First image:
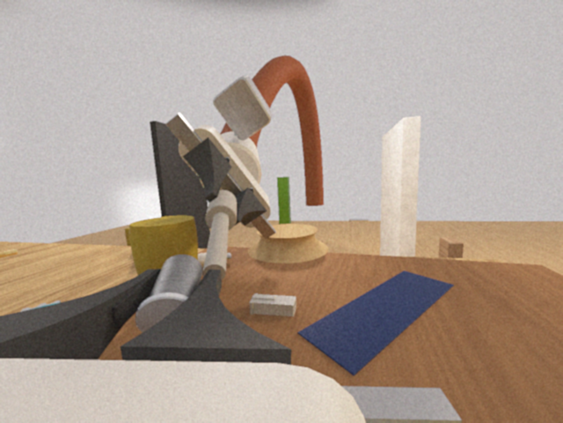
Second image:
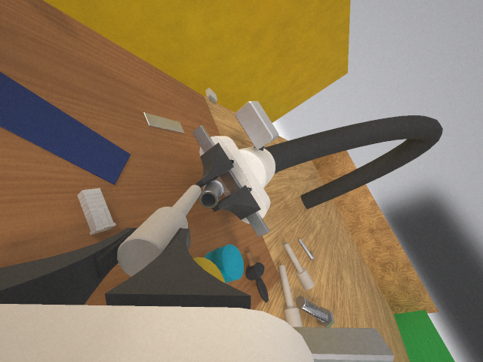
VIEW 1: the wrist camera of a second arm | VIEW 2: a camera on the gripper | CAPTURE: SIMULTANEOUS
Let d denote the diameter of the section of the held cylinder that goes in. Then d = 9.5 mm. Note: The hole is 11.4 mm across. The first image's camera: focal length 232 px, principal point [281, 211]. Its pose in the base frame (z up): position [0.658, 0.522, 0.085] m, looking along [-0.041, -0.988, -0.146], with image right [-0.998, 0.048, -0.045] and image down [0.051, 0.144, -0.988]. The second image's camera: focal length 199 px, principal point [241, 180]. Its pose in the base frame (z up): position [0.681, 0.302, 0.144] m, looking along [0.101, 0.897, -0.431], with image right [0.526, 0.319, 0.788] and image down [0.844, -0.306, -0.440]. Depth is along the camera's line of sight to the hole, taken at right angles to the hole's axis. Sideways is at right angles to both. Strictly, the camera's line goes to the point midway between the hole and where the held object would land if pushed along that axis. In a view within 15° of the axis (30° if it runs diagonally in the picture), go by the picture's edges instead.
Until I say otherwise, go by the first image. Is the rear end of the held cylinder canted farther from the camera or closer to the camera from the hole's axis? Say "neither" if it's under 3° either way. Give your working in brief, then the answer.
Tip at [214, 273]
50 mm back along its center line: [220, 221]
If it were straight, that would be at [219, 222]
The difference has a component of 1.2 px closer to the camera
At about 1.47 px/mm, that's 1.2 / 1.47 = 0.8 mm
Its rear end leans asin(0.8 / 50) = 1° that way, so its tip points farther from the camera
Answer: neither
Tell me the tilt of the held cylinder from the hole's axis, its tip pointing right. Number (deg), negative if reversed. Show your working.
Tip at [214, 273]
50 mm back along its center line: [220, 221]
If it were straight, that would be at [219, 222]
The difference has a component of 1.0 px right
At about 1.66 px/mm, that's 1.0 / 1.66 = 0.6 mm
Its rear end leans asin(0.6 / 50) = 1° that way, so its tip points left
Answer: -1
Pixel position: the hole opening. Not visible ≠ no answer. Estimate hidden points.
[182, 269]
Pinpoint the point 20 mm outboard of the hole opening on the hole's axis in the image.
[190, 244]
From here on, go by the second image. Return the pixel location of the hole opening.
[208, 199]
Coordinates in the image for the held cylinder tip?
[195, 190]
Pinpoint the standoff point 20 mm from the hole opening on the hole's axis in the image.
[203, 211]
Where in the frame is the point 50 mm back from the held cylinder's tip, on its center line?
[172, 220]
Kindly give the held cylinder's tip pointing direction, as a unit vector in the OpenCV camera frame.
[0.02, -0.27, 0.96]
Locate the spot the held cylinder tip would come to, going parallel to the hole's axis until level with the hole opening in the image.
[195, 190]
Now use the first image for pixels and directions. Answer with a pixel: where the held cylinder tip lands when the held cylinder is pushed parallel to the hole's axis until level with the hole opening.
[214, 273]
